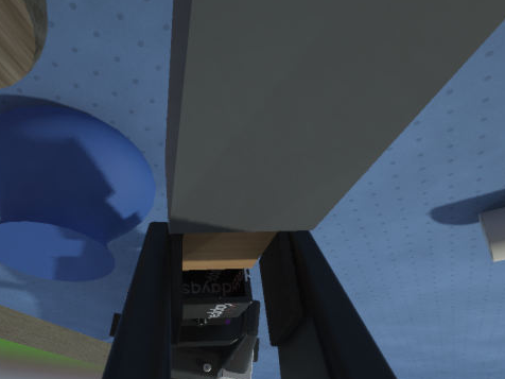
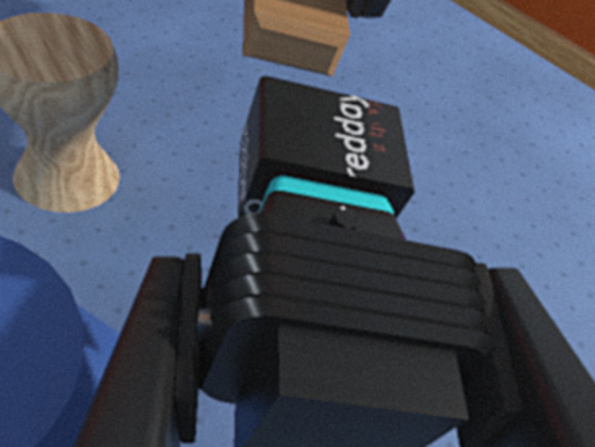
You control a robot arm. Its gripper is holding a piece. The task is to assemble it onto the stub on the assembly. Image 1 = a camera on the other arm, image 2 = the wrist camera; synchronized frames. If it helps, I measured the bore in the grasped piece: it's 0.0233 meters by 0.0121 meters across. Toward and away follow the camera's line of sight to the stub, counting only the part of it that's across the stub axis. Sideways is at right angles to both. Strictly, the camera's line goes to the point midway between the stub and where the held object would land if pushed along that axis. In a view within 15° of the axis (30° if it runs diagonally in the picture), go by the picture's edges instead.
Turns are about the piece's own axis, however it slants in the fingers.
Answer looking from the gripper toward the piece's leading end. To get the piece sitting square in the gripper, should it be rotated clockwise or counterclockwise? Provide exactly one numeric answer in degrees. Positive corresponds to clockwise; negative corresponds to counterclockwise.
-12

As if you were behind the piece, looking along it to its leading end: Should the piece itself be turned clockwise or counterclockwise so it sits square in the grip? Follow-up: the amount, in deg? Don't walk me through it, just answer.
12 degrees counterclockwise

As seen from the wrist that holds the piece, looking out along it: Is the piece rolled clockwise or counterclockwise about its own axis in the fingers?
clockwise
